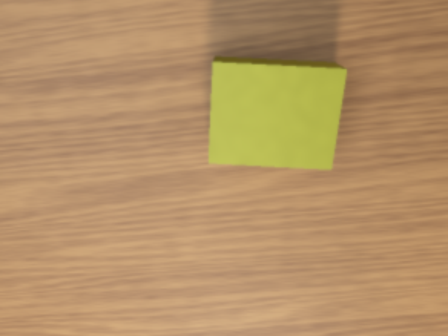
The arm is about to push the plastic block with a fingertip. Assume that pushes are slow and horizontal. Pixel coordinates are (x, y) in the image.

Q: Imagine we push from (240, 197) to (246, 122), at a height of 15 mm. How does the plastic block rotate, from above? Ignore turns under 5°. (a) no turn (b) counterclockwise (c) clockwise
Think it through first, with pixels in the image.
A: In the image, it goes mostly up.
The center of mass is at (272, 112).
The push's line passes left of the center of mass.
Pushing up, left of the center of mass, turns it clockwise.
Answer: c
